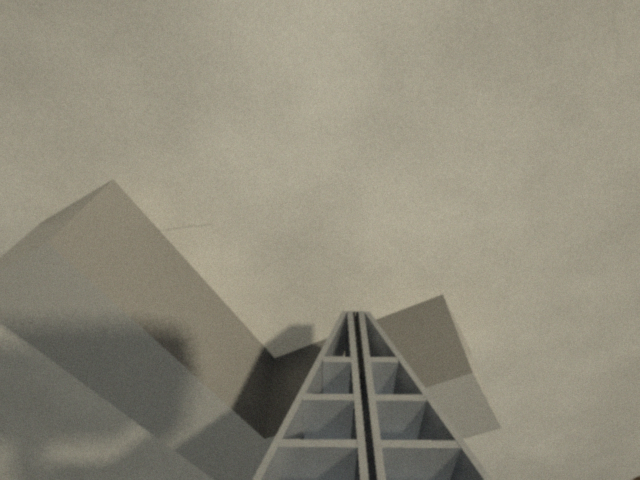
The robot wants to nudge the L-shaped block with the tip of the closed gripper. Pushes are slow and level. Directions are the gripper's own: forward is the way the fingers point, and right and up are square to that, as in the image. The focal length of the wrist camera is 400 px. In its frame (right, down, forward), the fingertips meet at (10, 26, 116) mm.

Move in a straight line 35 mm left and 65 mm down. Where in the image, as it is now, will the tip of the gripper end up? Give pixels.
(252, 452)

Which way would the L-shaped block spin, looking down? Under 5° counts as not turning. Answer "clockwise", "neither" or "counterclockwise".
clockwise
